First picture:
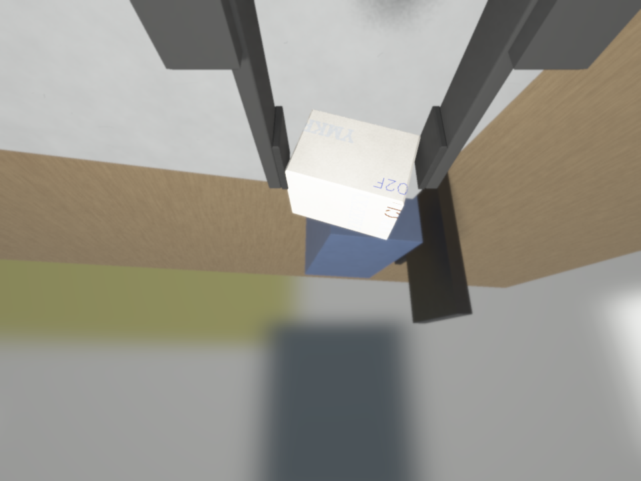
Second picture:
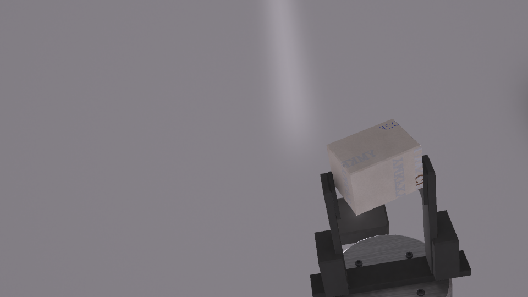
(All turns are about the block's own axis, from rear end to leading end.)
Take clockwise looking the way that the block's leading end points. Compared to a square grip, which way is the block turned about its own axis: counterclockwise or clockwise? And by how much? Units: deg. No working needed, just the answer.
clockwise, 18 degrees
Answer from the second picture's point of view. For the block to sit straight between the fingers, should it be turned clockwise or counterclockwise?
clockwise
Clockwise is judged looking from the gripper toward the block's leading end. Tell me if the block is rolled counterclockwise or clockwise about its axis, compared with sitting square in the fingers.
clockwise
